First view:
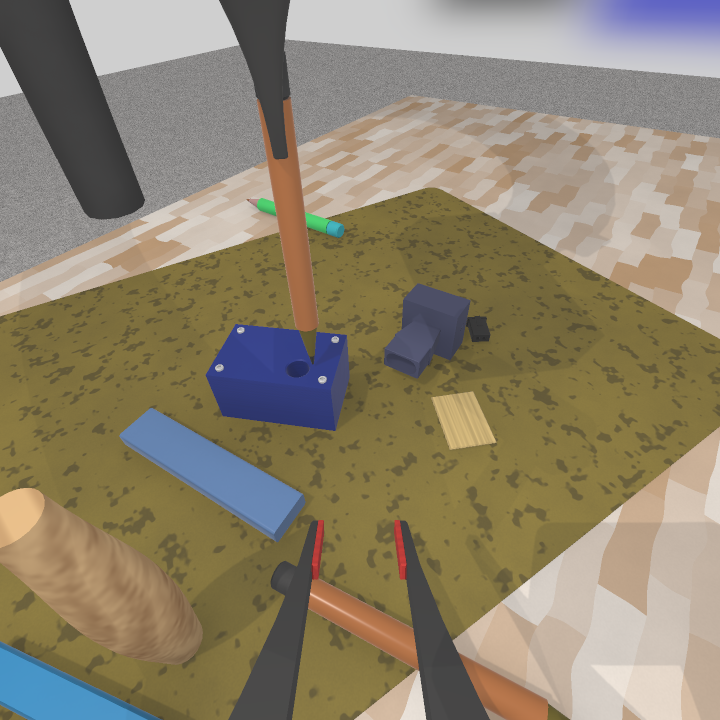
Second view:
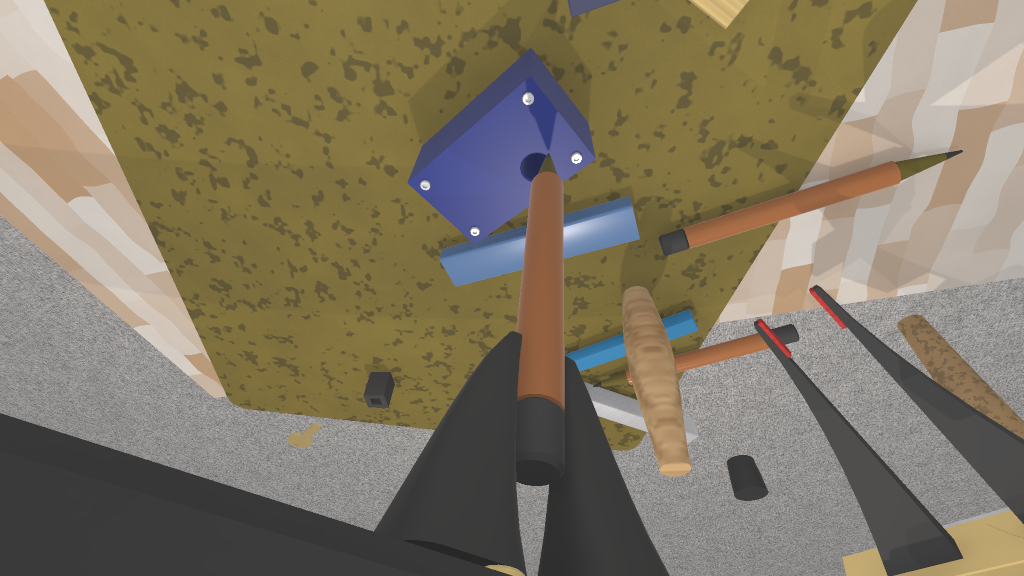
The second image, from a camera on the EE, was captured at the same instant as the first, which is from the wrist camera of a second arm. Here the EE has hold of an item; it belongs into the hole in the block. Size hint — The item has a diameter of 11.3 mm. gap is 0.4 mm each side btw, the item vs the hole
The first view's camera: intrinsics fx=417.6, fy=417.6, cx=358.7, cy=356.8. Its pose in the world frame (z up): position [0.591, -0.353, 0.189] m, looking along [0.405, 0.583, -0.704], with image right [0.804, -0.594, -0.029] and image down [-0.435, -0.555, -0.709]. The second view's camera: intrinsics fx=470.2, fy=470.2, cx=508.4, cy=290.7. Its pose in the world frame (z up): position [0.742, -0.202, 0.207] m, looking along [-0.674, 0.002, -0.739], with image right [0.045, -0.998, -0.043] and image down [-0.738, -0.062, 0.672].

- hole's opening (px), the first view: (297, 368)
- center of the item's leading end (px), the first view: (312, 363)
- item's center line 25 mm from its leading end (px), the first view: (307, 325)
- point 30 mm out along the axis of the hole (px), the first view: (289, 324)
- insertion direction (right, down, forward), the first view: [0.03, 0.71, 0.70]
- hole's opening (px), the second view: (536, 167)
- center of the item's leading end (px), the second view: (548, 154)
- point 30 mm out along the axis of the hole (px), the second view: (536, 208)
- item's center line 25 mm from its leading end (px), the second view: (547, 185)
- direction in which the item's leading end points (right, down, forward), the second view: [0.08, -0.65, 0.75]
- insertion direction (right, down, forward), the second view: [0.04, -0.67, 0.74]
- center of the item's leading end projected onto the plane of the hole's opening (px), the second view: (548, 152)
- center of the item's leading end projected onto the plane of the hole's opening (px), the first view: (313, 366)
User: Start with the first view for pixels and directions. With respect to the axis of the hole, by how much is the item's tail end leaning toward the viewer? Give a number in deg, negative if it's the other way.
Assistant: -3
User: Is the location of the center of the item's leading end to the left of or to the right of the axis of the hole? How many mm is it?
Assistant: 8.2 mm right
